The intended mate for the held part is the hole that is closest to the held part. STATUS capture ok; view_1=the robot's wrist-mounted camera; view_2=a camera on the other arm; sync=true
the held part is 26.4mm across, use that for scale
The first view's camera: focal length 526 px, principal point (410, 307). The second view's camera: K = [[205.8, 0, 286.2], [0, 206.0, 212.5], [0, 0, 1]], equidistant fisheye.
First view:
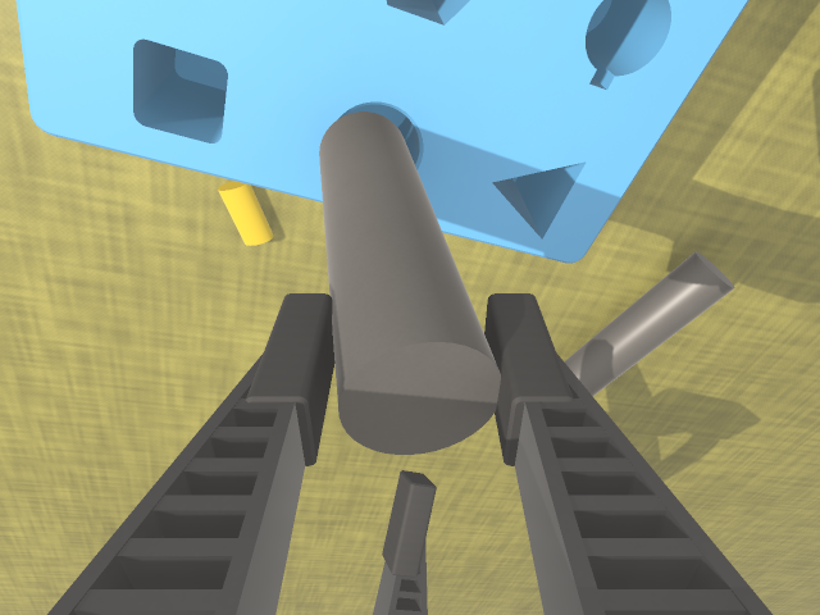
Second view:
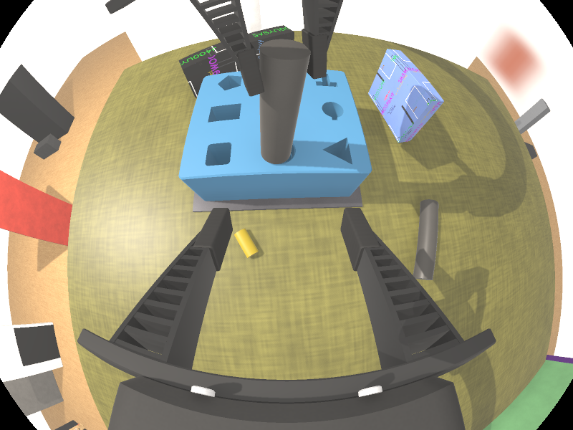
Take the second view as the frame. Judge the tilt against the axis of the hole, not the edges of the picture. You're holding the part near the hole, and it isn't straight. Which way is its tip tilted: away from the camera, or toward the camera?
toward

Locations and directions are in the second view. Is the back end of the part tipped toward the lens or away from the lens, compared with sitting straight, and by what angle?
Away from the lens, 2.9°

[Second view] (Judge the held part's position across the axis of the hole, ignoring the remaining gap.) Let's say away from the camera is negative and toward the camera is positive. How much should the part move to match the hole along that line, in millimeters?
-2 mm

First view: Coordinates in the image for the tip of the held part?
(363, 155)

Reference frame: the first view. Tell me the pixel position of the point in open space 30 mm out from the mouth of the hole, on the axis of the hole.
(378, 198)

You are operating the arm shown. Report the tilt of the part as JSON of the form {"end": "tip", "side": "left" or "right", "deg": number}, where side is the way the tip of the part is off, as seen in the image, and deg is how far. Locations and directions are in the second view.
{"end": "tip", "side": "left", "deg": 4.7}

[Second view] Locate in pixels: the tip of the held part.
(275, 151)

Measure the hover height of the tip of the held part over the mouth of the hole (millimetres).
1

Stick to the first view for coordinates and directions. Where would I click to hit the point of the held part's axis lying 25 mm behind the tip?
(372, 193)

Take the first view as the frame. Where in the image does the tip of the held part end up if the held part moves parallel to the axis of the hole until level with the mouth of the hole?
(363, 153)

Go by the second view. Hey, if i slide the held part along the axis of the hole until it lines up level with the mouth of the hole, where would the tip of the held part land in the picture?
(275, 152)

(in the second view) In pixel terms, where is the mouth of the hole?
(279, 150)

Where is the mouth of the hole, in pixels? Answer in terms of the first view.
(376, 150)

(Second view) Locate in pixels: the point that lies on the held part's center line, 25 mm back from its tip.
(277, 133)

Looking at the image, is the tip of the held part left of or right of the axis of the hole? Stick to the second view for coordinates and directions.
left

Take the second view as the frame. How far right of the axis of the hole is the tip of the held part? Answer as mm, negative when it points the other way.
-3
